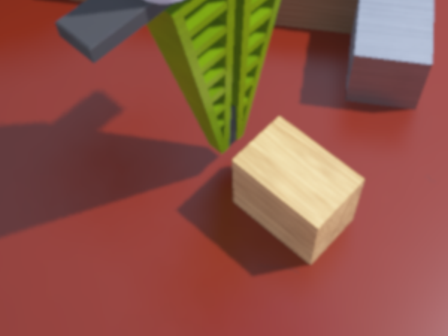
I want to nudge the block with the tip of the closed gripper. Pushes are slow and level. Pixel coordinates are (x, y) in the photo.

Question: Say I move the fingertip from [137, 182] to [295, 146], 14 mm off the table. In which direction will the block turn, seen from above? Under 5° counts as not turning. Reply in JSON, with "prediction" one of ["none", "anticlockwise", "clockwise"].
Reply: {"prediction": "clockwise"}
